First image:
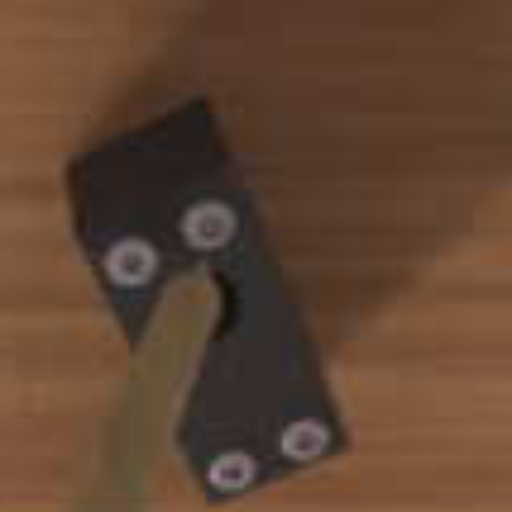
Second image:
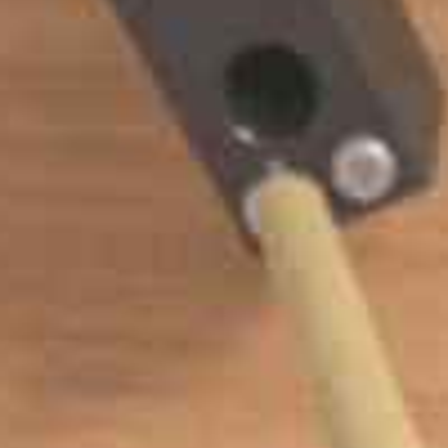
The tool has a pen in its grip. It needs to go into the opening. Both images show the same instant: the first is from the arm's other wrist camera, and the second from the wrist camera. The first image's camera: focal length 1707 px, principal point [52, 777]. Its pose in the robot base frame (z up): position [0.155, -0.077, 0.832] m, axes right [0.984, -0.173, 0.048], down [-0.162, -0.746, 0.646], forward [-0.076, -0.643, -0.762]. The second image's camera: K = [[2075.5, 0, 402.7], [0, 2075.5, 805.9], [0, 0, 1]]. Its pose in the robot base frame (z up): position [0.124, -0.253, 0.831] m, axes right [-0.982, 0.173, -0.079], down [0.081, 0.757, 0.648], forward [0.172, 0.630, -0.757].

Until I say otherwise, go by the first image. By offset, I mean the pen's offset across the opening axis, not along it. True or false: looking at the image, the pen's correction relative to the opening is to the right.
False

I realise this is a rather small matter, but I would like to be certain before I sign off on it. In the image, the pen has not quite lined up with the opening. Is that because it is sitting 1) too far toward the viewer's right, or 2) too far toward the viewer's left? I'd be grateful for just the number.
1

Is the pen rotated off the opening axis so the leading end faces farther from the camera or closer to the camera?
Farther

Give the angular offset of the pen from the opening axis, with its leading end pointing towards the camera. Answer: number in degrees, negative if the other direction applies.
-5

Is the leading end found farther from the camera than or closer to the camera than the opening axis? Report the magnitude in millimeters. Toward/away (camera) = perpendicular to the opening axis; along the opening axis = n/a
7 mm closer

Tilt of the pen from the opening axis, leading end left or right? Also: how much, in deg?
15° right

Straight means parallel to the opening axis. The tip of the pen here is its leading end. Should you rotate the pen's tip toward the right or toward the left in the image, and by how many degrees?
Toward the left, 15°

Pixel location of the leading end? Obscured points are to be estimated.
[204, 266]

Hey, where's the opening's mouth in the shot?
[202, 308]

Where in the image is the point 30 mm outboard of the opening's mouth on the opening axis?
[231, 419]

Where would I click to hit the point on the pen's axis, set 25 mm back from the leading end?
[170, 352]

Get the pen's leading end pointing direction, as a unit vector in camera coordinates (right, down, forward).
[0.22, -0.63, 0.75]

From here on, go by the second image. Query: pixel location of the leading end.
[273, 167]

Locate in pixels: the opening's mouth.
[270, 94]

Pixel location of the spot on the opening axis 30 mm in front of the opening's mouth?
[228, 222]

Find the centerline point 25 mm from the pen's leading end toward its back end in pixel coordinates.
[312, 275]

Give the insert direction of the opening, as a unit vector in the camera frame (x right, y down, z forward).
[0.08, -0.65, 0.76]

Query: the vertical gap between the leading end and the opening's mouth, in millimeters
2

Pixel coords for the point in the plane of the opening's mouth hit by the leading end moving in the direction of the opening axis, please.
[275, 158]

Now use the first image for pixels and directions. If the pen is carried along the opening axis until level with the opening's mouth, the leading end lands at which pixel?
[202, 259]
